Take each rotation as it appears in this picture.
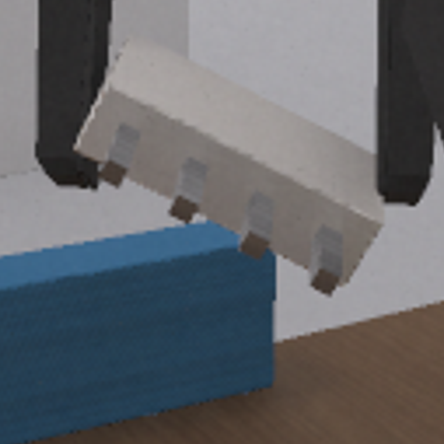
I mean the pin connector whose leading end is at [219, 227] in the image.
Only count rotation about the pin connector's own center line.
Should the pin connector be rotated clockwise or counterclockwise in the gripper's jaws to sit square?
counterclockwise
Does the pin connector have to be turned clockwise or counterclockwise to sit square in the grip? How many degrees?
counterclockwise, 26 deg
